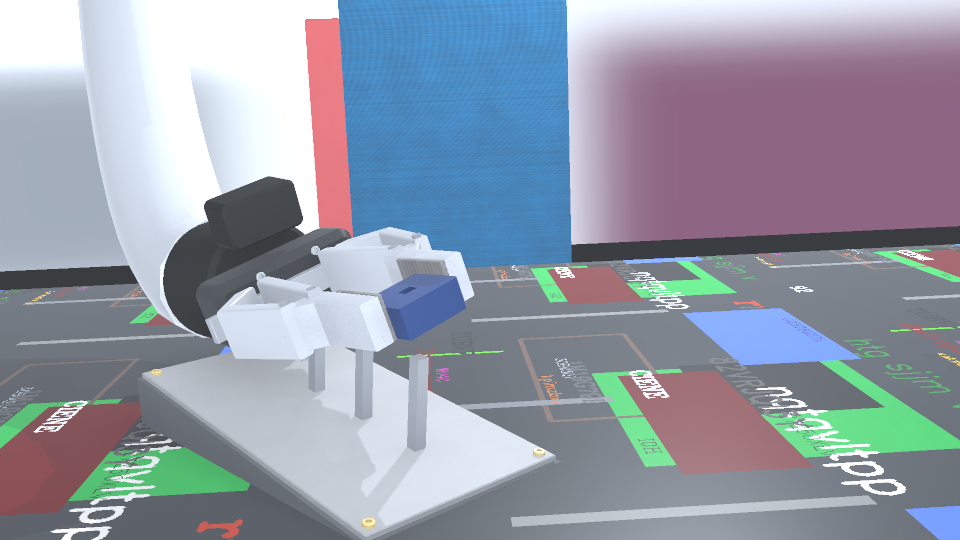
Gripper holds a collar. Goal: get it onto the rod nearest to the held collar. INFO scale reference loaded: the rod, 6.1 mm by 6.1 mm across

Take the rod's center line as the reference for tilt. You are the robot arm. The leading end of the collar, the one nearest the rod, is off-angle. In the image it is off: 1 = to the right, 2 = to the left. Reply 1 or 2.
1

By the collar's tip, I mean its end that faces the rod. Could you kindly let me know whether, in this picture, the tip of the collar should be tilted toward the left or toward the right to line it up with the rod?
The tip should be tilted toward the left.

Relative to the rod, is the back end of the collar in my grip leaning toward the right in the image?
No

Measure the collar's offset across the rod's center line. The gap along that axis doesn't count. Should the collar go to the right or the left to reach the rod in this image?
The right
